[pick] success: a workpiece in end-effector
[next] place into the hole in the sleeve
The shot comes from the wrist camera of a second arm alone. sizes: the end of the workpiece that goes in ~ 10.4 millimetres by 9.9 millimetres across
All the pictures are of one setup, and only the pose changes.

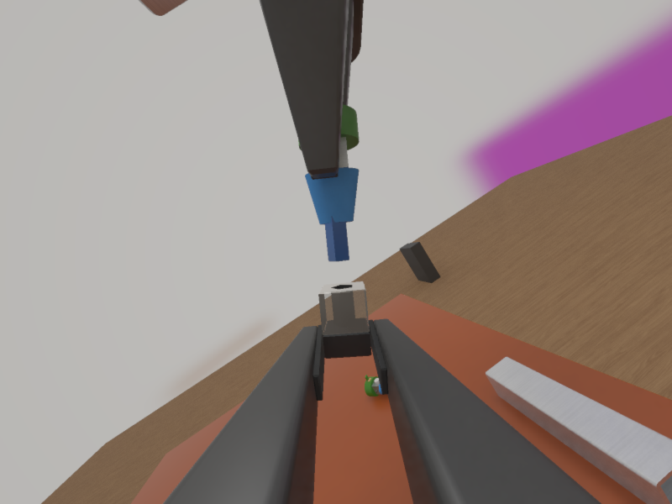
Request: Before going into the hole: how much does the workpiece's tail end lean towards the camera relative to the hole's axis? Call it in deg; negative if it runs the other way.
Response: 0.0
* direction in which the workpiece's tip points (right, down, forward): [0.10, 0.99, 0.05]

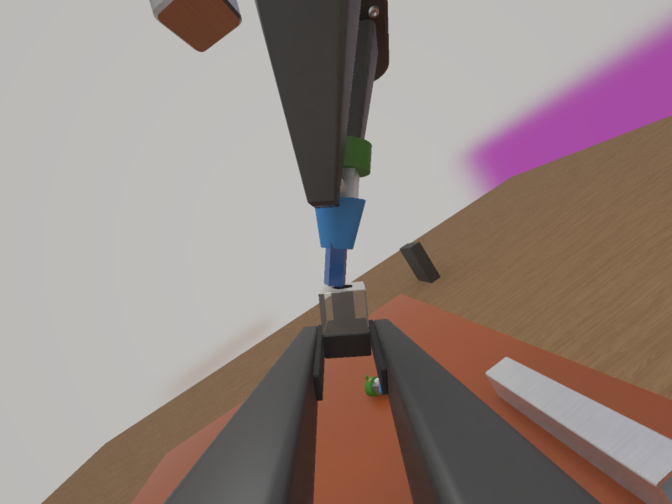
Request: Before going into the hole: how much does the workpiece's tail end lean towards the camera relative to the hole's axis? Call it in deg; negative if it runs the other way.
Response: 0.4
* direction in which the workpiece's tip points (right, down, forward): [-0.05, 1.00, 0.06]

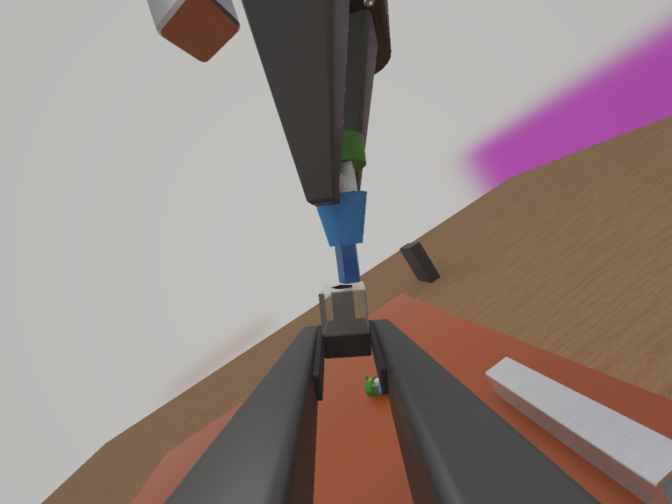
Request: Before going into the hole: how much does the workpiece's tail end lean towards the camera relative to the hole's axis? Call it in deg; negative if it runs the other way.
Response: -1.0
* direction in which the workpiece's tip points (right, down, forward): [0.12, 0.99, 0.03]

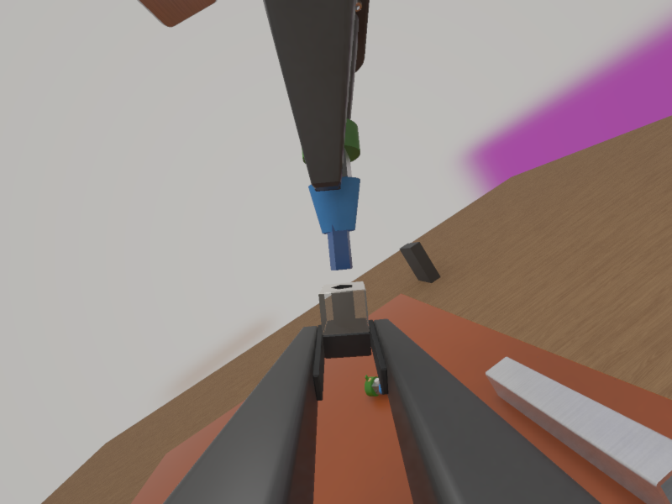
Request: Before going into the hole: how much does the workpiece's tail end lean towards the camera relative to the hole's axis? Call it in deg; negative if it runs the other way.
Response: -5.2
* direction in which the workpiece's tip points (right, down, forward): [0.09, 0.99, -0.04]

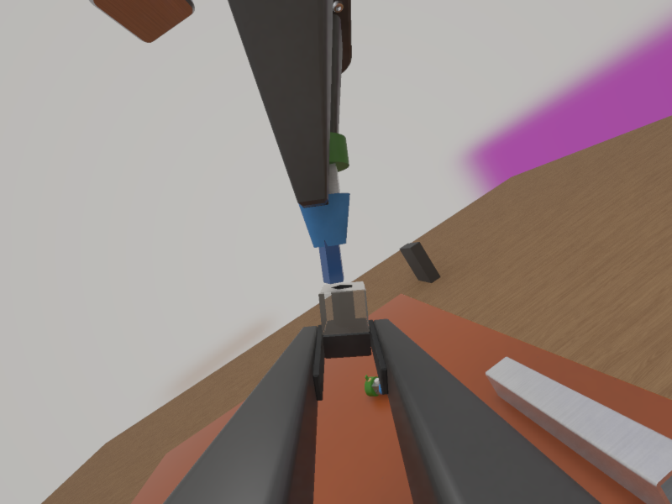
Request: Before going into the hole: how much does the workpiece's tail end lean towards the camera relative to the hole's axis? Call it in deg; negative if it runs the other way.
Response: 1.8
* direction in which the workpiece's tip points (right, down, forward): [0.13, 0.99, 0.08]

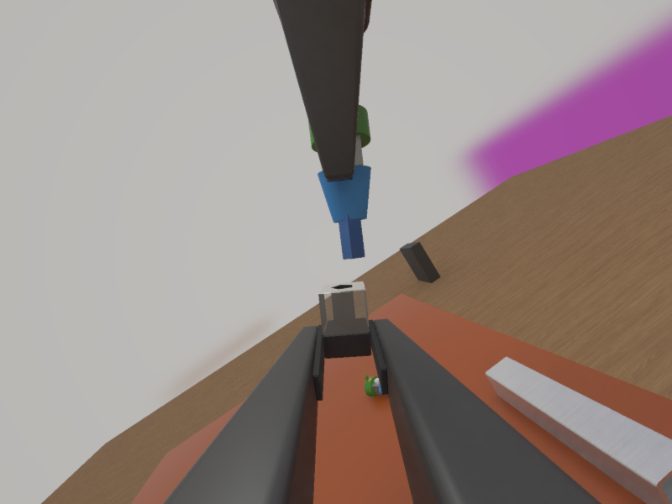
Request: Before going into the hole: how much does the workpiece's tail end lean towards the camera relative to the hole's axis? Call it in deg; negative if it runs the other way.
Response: -2.1
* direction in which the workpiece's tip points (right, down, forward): [0.12, 0.99, 0.01]

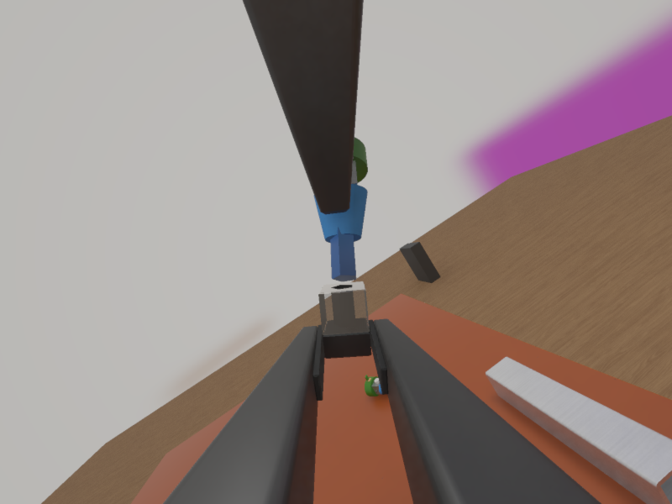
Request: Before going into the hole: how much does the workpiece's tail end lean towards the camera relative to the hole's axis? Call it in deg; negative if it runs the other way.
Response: -25.7
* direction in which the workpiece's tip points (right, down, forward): [0.04, 0.92, -0.39]
